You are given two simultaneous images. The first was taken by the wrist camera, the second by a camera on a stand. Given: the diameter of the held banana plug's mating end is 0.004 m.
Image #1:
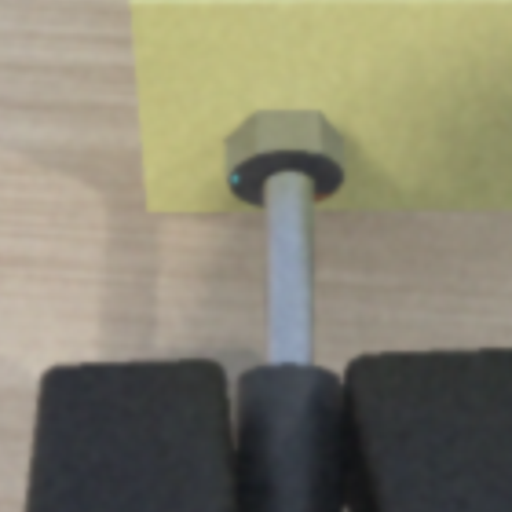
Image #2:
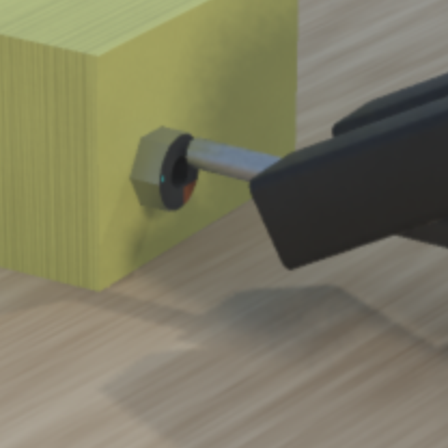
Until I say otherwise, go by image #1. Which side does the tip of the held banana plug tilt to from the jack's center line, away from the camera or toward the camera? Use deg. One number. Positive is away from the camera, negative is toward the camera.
0
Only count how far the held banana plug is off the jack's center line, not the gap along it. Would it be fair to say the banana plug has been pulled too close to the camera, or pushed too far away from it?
pulled
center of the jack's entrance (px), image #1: [285, 180]
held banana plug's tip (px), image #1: [289, 178]
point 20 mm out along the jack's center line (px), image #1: [295, 399]
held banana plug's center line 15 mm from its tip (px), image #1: [289, 345]
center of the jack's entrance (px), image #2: [179, 172]
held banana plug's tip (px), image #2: [191, 151]
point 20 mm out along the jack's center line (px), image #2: [317, 204]
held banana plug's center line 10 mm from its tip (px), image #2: [258, 168]
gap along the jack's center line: 2 mm
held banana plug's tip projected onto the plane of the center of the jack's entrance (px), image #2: [179, 148]
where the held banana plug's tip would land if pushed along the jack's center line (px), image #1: [288, 161]
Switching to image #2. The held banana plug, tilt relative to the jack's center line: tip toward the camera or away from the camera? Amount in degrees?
away, 2°
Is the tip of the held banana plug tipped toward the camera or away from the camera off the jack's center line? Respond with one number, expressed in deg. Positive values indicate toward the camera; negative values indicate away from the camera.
-2
